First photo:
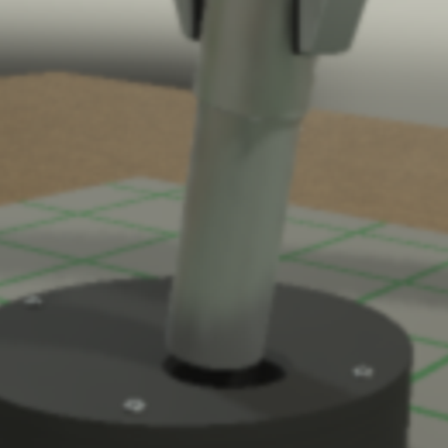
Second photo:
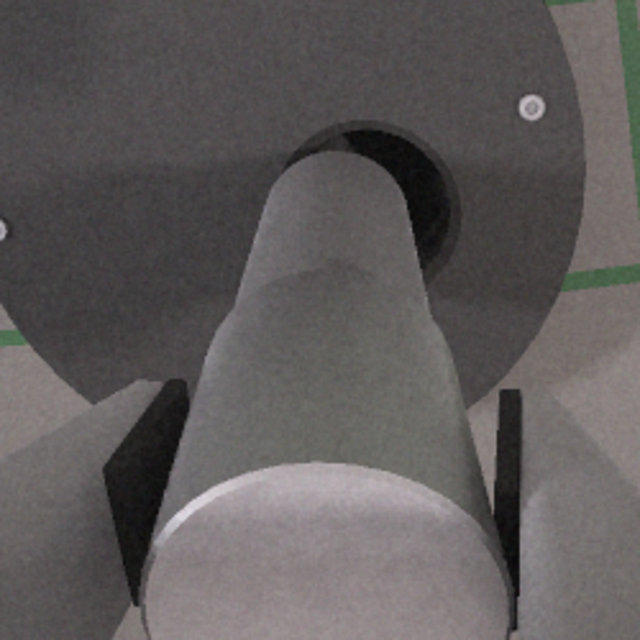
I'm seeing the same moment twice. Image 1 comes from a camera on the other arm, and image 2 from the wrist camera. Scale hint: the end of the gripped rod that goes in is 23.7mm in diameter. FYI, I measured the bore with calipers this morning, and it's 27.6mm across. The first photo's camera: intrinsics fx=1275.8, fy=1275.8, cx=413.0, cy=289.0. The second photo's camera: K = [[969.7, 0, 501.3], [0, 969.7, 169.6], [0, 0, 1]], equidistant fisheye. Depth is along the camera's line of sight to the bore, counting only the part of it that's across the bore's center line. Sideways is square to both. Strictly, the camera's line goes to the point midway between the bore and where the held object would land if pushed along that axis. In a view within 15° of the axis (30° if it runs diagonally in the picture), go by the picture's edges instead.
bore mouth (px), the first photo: [228, 365]
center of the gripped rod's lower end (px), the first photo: [214, 346]
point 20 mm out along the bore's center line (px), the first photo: [229, 285]
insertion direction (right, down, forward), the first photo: [-0.06, 0.96, 0.28]
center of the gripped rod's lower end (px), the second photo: [336, 222]
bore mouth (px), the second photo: [366, 213]
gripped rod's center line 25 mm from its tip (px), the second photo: [333, 273]
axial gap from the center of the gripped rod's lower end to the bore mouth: 0.39 cm
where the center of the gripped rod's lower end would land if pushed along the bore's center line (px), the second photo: [340, 215]
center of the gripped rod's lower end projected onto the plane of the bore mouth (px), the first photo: [214, 361]

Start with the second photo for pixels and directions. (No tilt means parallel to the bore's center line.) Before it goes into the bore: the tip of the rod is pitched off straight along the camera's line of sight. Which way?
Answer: Away from the lens

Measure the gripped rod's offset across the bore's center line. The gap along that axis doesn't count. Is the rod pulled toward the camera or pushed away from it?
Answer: pushed

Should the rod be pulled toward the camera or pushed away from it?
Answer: pulled

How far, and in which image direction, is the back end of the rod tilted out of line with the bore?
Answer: 8.2° to the right

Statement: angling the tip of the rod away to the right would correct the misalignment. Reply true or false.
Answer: true
